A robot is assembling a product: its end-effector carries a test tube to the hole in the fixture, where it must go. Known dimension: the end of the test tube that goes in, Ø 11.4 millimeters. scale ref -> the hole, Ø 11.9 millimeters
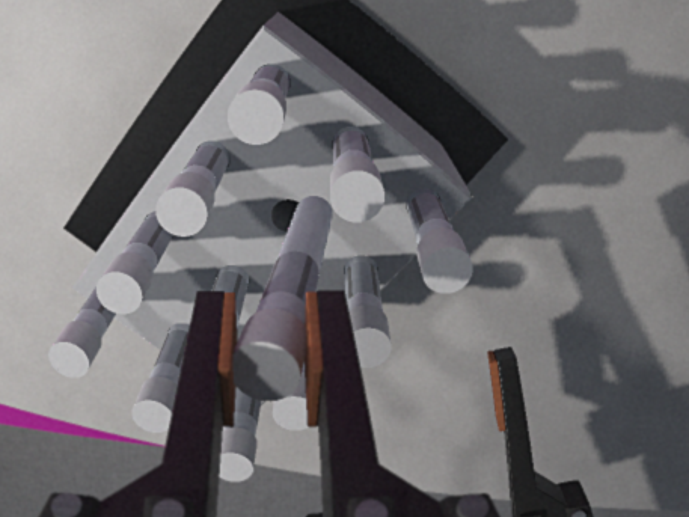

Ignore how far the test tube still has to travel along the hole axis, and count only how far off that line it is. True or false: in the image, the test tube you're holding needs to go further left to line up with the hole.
True
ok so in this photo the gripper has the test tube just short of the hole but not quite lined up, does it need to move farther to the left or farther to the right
farther to the left
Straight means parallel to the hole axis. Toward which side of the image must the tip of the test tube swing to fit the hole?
Left
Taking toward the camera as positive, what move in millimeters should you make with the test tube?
-8.1 mm
